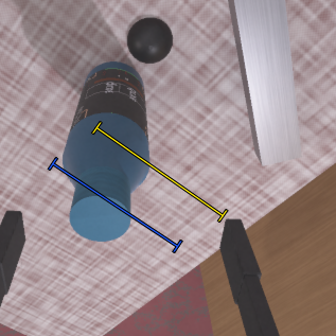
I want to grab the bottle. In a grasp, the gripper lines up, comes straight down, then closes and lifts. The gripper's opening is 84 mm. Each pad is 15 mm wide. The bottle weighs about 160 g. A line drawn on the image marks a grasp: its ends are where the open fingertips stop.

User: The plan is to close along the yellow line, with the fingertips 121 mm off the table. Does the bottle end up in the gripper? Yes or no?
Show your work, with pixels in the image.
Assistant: Open fingertips: (96, 127) and (222, 215)
Way in: clear.
Between the pads: nothing. They close 4 mm to the side of it.
Answer: No
